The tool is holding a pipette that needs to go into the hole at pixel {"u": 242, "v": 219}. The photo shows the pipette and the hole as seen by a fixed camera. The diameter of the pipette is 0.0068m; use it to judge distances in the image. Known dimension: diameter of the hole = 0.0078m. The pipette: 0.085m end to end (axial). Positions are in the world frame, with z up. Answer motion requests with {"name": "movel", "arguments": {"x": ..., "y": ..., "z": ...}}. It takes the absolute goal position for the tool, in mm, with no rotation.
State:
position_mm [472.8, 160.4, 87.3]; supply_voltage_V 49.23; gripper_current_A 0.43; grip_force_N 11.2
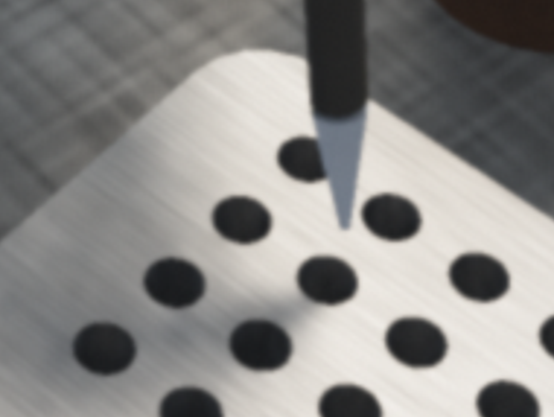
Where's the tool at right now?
[472.8, 160.4, 87.3]

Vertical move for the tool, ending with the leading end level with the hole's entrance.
{"name": "movel", "arguments": {"x": 472.8, "y": 160.4, "z": 78.4}}
